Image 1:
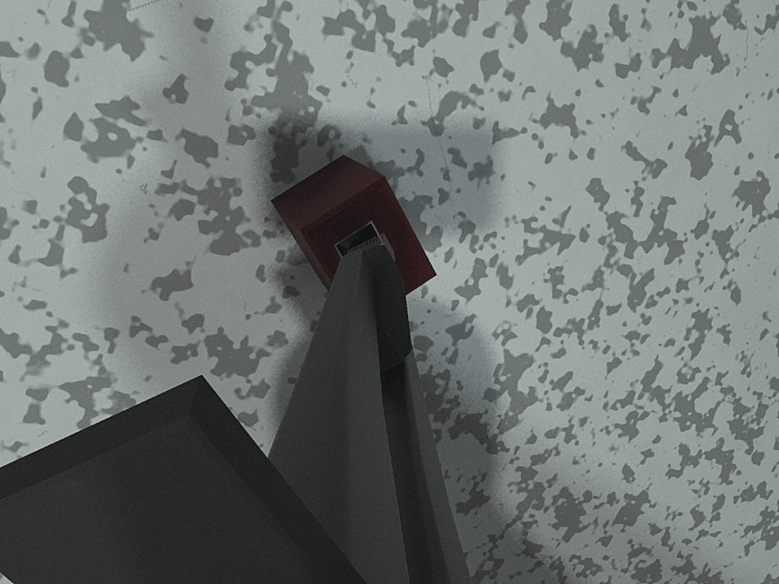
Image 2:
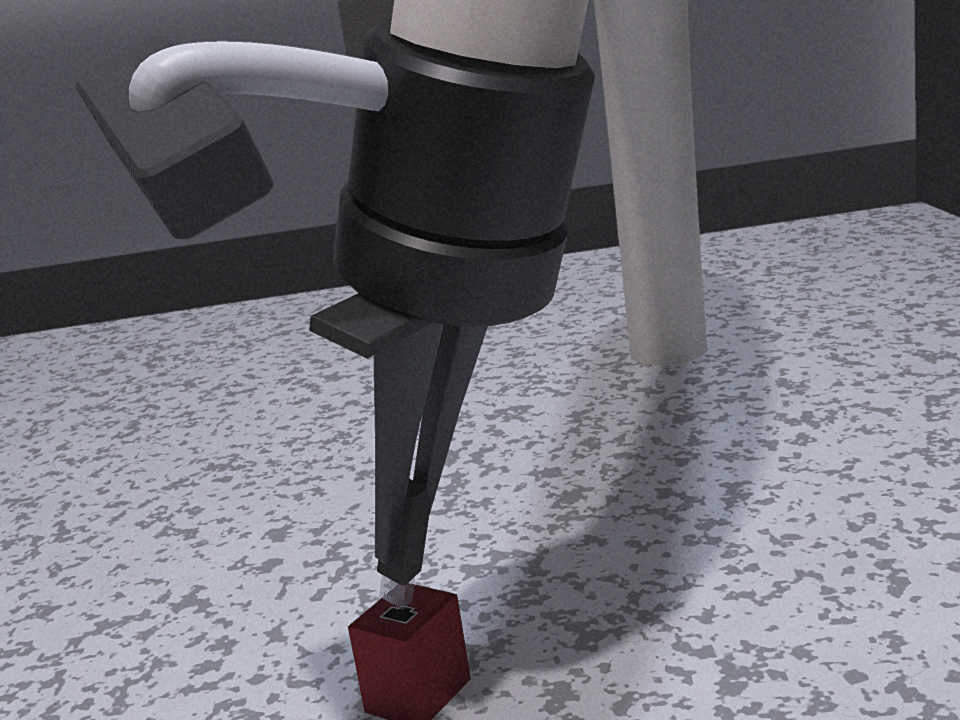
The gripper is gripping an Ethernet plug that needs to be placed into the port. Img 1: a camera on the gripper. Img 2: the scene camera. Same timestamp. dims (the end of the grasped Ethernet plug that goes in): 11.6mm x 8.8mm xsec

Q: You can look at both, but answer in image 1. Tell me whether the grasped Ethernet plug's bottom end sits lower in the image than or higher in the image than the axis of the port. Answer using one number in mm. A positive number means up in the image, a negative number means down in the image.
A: 0
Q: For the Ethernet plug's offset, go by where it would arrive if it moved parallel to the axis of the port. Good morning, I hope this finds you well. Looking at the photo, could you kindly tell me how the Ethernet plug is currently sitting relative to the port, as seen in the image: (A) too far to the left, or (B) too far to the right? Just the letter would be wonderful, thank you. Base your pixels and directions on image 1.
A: B
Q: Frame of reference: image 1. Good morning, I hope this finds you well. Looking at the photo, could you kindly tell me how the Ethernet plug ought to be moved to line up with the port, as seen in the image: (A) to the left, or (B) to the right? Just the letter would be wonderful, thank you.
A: A
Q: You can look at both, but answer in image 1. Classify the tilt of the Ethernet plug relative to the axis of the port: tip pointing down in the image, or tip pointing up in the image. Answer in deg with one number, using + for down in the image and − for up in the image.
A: -8
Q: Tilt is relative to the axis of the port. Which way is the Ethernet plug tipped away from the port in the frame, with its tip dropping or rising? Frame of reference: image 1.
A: rising
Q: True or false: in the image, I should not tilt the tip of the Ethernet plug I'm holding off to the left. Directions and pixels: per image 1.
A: False
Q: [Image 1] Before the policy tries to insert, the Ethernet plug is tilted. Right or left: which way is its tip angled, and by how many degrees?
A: Right, 18 degrees
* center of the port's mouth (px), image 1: (359, 244)
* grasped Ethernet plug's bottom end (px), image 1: (370, 250)
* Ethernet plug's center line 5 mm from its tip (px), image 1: (371, 257)
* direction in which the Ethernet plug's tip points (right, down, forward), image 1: [-0.04, -0.46, 0.89]
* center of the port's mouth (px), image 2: (398, 614)
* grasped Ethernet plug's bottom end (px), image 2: (395, 599)
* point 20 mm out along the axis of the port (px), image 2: (391, 571)
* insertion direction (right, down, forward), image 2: [0.13, 0.94, 0.32]
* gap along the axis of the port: 7 mm
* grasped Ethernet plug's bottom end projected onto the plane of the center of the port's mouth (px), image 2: (398, 613)
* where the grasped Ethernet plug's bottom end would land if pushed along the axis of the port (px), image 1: (363, 244)
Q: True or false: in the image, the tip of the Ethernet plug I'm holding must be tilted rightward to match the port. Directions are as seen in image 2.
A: True
